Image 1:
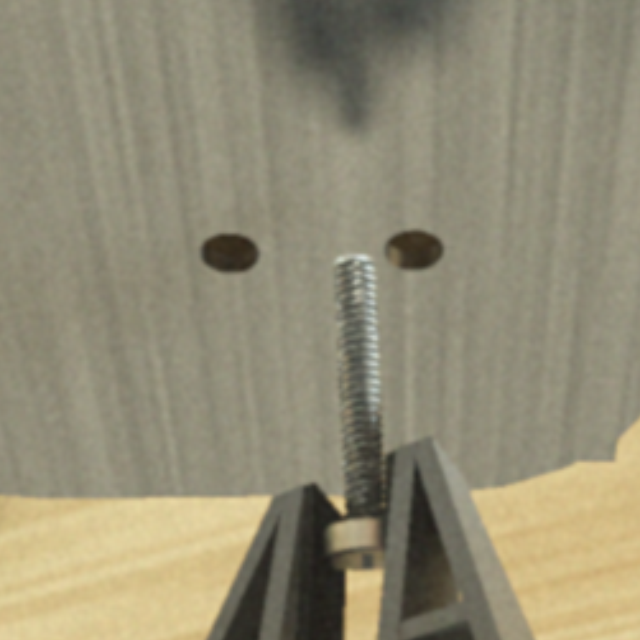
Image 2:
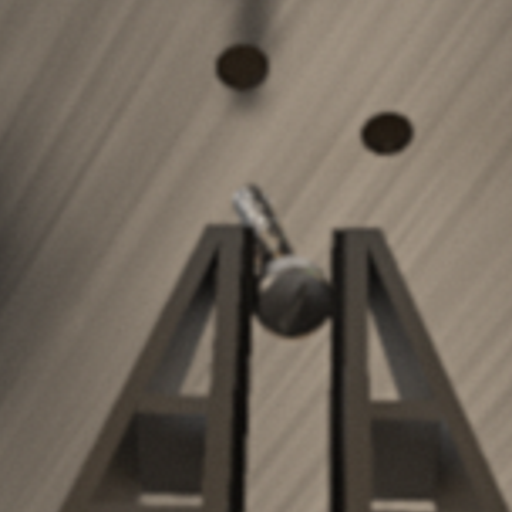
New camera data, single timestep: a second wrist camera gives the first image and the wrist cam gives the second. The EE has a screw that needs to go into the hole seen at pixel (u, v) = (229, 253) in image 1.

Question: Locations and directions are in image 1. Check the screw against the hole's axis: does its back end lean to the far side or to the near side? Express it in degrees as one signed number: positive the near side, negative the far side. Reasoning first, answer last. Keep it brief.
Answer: If it were straight, the screw would be seen about 48° from end-on
It's seen about 66° from end-on
Its back end leans 66 - 48 = 18° to the far side, so its leading end points to the near side
Answer: -18
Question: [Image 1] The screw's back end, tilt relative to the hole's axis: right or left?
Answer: right
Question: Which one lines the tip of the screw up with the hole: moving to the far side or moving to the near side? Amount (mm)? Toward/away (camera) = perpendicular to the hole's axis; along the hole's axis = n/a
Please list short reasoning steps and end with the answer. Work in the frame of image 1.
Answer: Image 1: leading end at x=354, y=262, hole at x=229, y=253
Image 2: leading end at x=250, y=200, hole at x=387, y=133
Let g be the gap along the axis, d the offset away from image 1's camera, and s the offset to the right in image 1
s ≈ 9.1 mm
In image 1 it looks 0.1 mm out along the axis: 0.74 g + 0.67 d - 0.03 s = 0.1
In image 2 it looks 3.7 mm out along the axis: 0.58 g - 0.6 d - 0.55 s = 3.7
Solving: g = 7.3 mm, d = -7.5 mm
Answer: far side, 7.5 mm
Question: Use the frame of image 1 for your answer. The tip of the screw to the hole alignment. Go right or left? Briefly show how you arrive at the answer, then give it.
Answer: Leading end at x=354, y=262, hole at x=229, y=253
Gap along the axis ≈ 7.2 mm
Pushed straight in, it lands at x=354, y=188
Its miss has a component of 122.8 px right
Scale that way ≈ 13.54 px/mm
Offset = 122.8 / 13.54 = 9.1 mm
Answer: left
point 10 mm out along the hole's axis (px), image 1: x=224, y=356
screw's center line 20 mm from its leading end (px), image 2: x=290, y=295
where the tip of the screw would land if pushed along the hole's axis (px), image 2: x=248, y=148
